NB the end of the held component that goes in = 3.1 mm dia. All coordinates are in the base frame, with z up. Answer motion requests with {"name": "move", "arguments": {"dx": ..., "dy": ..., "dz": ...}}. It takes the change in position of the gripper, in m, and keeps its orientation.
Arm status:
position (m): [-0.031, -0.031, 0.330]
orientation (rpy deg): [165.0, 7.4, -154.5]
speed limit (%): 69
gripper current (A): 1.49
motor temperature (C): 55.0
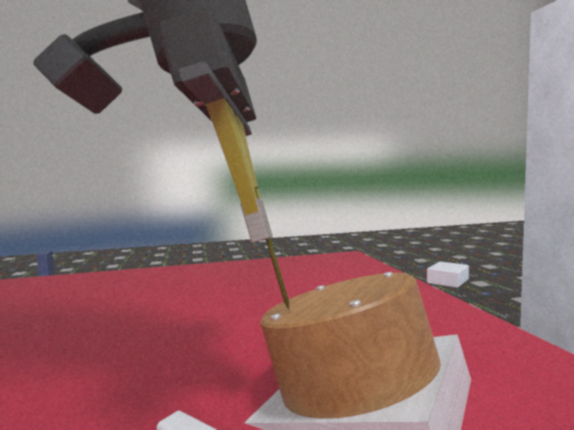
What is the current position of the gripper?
[-0.031, -0.031, 0.330]
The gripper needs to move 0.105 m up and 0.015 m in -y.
{"name": "move", "arguments": {"dx": 0.000, "dy": -0.015, "dz": 0.105}}
